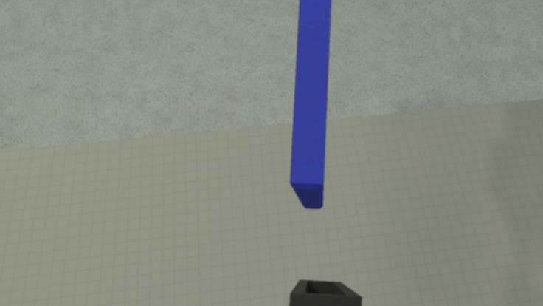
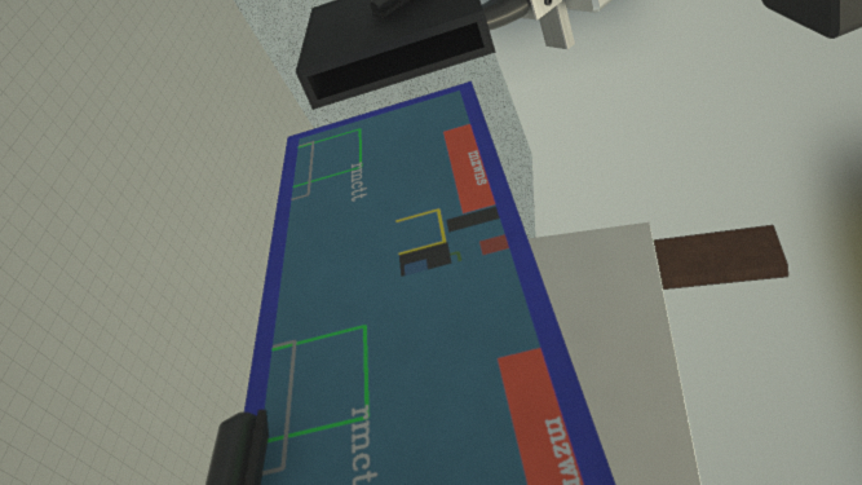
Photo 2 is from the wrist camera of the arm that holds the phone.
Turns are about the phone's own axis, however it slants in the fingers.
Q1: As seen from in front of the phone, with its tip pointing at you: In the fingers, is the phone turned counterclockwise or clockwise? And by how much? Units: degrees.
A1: 19.1° clockwise

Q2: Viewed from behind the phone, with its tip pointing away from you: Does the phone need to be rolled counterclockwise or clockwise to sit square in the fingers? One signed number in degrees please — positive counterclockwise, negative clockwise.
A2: -19.1

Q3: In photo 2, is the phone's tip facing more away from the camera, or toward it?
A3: Away

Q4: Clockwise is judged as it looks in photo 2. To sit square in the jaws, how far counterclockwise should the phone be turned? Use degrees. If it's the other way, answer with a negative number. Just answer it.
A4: -19.1

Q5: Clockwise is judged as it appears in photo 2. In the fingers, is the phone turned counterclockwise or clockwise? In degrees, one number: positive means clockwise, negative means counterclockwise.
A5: -19.1
